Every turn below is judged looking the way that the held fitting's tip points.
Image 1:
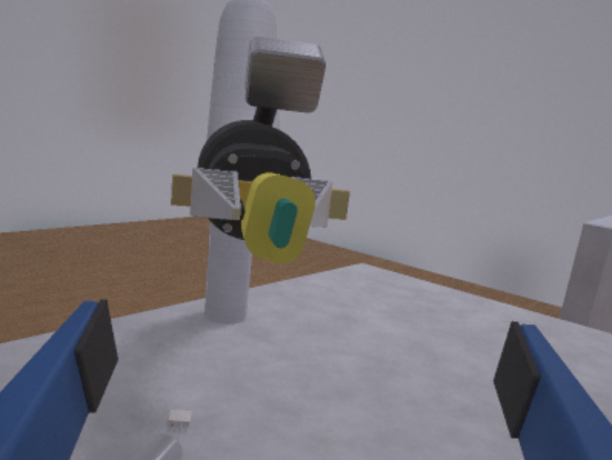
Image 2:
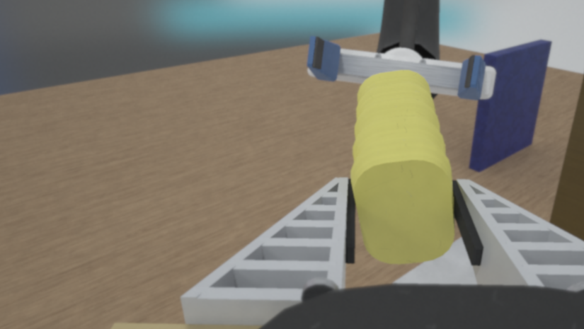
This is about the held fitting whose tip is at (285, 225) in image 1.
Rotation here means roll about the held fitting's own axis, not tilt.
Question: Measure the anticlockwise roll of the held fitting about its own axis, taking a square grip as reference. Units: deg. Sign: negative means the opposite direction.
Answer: 10

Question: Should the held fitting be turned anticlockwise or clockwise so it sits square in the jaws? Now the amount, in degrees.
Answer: Clockwise, 10 degrees
